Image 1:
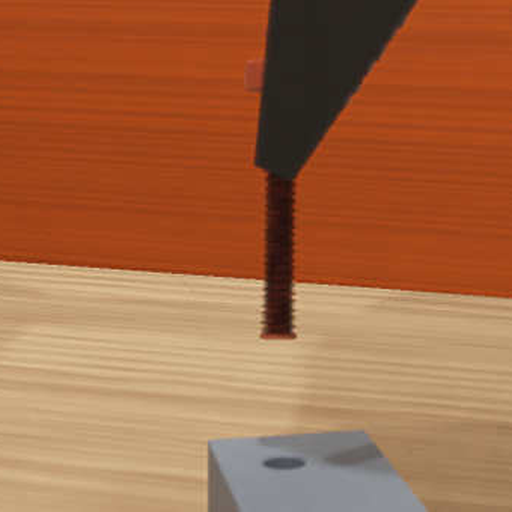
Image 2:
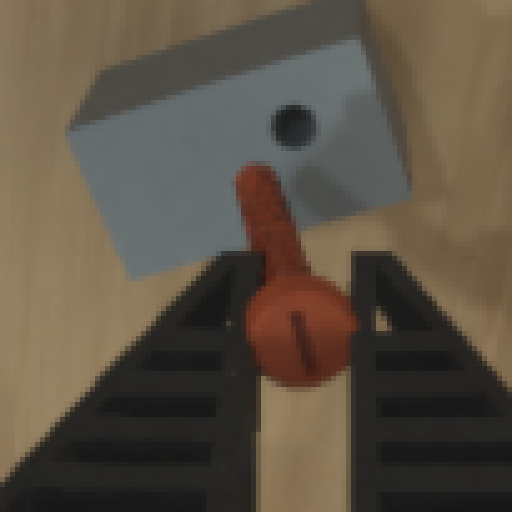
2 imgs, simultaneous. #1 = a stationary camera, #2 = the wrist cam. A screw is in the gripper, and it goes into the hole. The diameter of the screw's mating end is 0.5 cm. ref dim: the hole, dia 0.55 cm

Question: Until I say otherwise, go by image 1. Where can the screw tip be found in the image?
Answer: (278, 338)

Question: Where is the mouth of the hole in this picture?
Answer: (284, 461)

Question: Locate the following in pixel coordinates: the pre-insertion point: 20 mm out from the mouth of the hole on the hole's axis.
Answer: (284, 310)

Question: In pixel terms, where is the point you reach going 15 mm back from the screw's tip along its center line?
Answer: (279, 219)

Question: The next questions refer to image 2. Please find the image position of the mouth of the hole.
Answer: (294, 127)

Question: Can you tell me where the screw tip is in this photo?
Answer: (256, 181)

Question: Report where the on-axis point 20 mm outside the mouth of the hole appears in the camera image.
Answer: (285, 195)

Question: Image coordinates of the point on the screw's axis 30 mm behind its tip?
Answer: (296, 314)

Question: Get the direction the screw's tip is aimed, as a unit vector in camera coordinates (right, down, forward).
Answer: [-0.21, -0.49, 0.85]

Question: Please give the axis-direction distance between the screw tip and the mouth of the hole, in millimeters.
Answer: 17.2 mm

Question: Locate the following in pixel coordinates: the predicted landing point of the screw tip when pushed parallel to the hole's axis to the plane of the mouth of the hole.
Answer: (267, 124)

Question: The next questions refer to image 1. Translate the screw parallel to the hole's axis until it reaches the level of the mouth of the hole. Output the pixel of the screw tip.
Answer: (277, 470)

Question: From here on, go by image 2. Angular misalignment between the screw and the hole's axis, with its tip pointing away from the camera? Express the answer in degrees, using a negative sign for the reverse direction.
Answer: +3

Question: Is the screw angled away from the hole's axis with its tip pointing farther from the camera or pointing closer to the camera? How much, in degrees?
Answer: Farther, 3°

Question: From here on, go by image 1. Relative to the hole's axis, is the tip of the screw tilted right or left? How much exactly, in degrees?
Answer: Left, 1°
